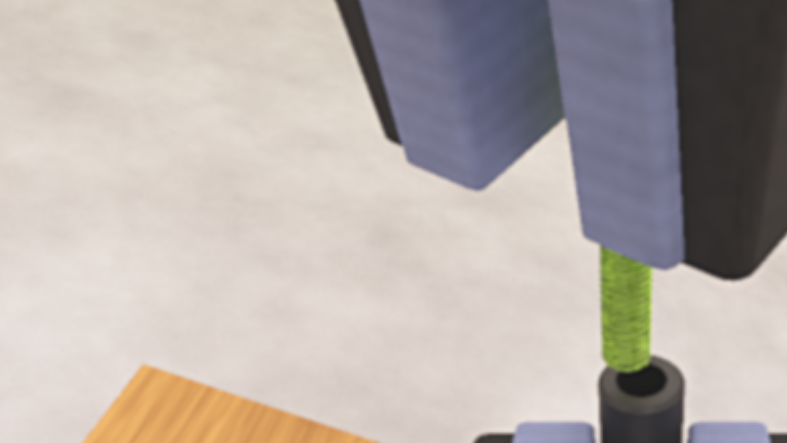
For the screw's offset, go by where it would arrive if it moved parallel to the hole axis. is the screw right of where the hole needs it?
no
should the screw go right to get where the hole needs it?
yes
